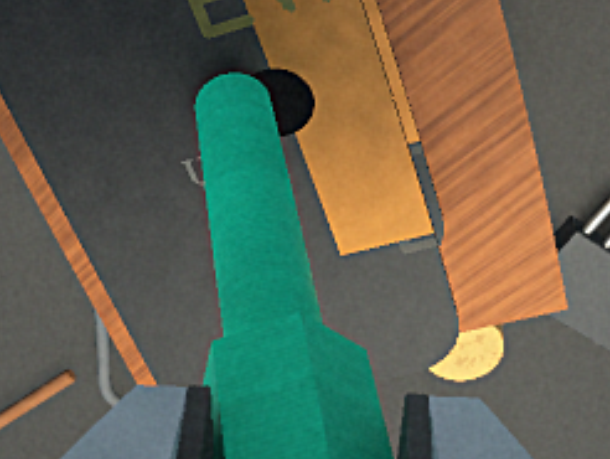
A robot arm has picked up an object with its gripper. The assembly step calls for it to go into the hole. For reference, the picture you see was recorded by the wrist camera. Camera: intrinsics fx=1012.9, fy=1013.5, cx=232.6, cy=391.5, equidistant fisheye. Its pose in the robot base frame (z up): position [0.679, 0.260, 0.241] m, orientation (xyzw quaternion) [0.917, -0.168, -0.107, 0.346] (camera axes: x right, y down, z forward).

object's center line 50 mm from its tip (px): (288, 417)

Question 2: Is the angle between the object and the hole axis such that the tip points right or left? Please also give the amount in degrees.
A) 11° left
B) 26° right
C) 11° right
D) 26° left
A
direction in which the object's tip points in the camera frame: [-0.09, -0.73, 0.67]

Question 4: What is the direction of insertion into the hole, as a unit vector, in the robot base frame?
[0.00, 0.00, -1.00]

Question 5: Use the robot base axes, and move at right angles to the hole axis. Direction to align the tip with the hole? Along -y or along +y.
-y
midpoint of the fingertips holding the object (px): (305, 453)

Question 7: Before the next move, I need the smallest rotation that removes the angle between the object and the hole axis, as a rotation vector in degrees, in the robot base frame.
[-9, -7, 0]

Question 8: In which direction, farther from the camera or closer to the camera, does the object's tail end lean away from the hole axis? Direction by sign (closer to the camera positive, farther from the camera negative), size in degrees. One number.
-4
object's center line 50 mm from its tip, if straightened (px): (183, 379)
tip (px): (232, 105)
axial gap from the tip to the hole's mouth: 1.0 mm
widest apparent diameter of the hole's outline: 77 px
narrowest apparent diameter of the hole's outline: 68 px
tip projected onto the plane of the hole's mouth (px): (233, 102)
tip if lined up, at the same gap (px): (275, 106)
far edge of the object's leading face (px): (228, 137)

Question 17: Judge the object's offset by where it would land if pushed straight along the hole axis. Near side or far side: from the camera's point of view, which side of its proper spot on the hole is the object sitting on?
Far side

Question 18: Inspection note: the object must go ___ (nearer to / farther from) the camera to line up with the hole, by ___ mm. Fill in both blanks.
Nearer to, 0.7 mm
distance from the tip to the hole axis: 5.2 mm
